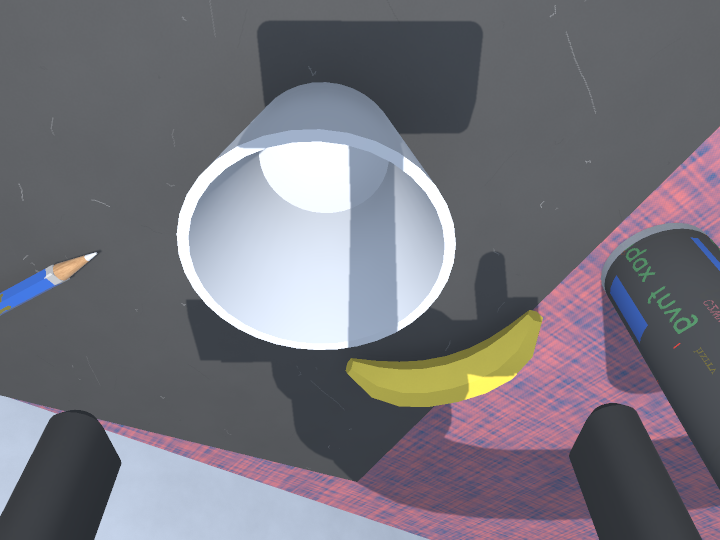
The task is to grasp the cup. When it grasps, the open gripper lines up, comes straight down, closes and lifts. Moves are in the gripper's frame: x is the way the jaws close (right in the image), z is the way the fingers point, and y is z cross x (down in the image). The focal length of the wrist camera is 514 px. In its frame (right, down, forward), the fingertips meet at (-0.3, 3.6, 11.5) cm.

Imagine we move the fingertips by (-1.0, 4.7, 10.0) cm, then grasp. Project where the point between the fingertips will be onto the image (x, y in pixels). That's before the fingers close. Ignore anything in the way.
(323, 289)

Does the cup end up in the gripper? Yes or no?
No

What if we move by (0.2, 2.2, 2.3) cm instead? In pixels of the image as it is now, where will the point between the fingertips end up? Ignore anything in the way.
(355, 405)

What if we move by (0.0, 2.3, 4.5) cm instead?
(347, 350)

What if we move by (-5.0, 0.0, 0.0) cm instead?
(120, 435)

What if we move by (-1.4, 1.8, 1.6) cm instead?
(297, 417)

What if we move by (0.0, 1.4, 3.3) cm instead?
(347, 359)

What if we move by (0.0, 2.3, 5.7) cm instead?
(346, 321)

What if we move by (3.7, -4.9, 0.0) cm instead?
(570, 261)

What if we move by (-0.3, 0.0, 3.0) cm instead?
(334, 332)
